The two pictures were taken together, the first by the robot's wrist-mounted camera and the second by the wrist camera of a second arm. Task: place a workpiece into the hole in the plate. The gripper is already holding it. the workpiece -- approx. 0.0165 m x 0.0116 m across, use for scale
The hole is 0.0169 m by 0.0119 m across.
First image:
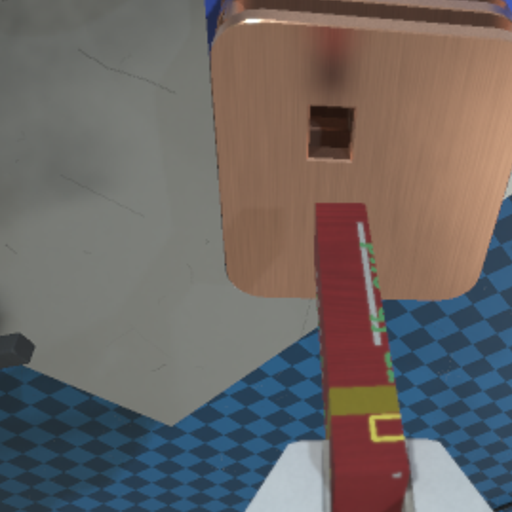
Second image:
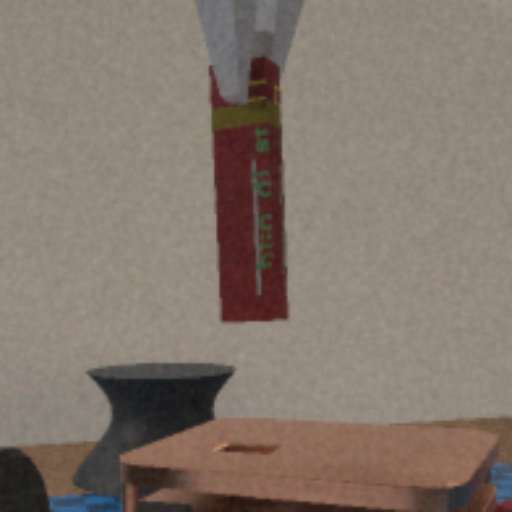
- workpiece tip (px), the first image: (338, 231)
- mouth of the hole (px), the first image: (330, 134)
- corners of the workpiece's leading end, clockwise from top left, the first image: (315, 203), (365, 203), (360, 256), (313, 257)
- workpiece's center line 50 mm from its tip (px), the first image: (357, 399)
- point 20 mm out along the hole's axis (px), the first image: (332, 178)
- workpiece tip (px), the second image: (255, 321)
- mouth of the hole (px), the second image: (247, 448)
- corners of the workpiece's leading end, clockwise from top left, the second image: (221, 323), (236, 322), (288, 319), (275, 320)
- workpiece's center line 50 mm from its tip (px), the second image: (247, 143)
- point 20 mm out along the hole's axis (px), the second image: (246, 381)
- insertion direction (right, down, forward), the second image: [0.02, 0.98, 0.19]
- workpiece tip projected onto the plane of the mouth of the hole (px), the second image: (256, 447)
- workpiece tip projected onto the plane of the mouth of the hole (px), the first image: (334, 142)
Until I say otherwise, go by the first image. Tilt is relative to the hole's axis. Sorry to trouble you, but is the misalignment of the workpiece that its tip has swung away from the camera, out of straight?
Yes
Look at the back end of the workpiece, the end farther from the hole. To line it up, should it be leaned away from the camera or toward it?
Away
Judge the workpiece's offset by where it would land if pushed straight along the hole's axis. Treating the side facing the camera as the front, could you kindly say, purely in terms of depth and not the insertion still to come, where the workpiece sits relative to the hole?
Behind it
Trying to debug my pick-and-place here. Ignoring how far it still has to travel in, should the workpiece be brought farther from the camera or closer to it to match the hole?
Closer
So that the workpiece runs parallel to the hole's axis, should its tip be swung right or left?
right
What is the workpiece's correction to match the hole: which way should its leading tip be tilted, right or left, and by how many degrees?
Right, 2 degrees
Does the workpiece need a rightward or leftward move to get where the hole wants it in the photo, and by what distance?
Leftward, 1 mm
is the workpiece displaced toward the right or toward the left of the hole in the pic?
toward the right
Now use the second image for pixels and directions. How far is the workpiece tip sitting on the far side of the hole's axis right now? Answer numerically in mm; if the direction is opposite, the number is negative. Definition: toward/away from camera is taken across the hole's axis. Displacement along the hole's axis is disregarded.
0
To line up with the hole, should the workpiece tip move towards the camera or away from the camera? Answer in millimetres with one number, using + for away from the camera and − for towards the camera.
0
